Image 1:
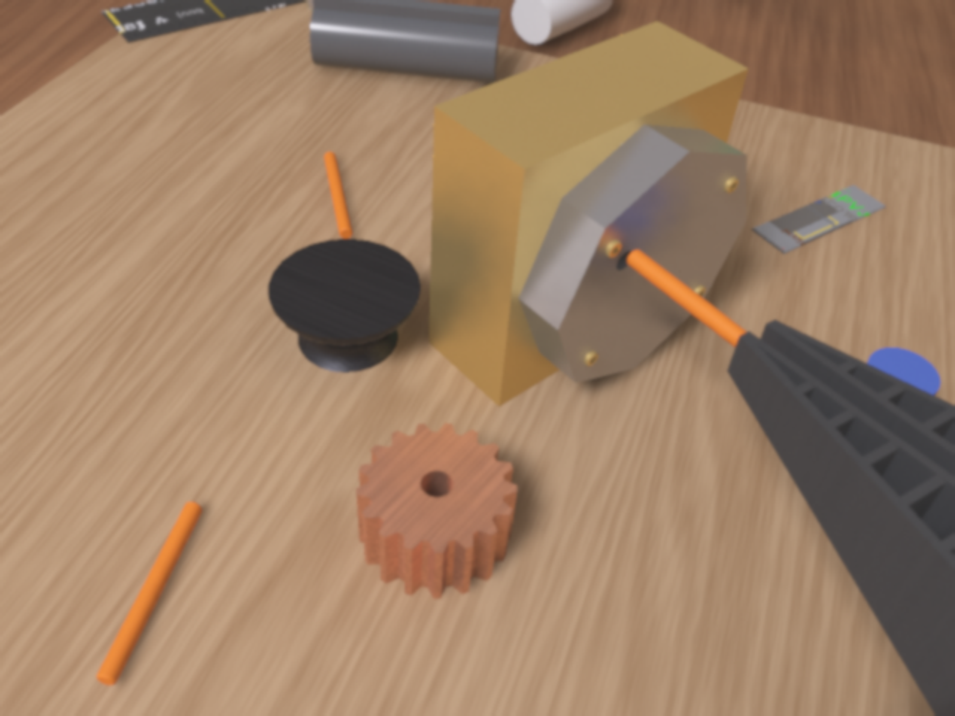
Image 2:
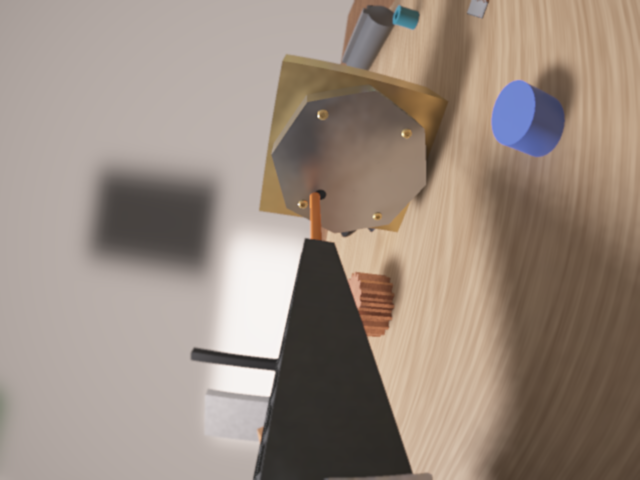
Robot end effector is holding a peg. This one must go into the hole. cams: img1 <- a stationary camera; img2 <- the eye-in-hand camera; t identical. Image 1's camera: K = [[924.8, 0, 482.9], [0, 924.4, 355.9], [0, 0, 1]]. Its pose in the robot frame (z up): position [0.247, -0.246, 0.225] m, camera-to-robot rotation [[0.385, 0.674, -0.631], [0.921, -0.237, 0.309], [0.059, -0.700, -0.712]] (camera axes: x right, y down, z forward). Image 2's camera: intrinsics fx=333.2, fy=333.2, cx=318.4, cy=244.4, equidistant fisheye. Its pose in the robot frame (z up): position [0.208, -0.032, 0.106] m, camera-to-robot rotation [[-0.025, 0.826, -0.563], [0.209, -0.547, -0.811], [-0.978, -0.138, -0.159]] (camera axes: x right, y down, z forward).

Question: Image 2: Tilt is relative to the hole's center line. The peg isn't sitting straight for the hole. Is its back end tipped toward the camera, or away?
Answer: Away

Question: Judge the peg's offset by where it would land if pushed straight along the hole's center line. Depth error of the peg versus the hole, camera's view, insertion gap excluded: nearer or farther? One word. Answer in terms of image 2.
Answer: nearer

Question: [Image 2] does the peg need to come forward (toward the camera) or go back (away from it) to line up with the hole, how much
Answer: back, 0.8 mm
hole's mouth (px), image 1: [624, 260]
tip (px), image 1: [632, 256]
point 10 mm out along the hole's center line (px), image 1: [655, 282]
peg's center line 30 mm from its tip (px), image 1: [727, 329]
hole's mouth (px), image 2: [320, 194]
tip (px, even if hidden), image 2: [314, 195]
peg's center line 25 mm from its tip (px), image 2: [316, 230]
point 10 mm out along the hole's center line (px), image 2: [321, 206]
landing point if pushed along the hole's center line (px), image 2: [314, 193]
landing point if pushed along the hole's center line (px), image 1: [626, 252]

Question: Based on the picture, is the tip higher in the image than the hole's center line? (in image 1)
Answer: yes
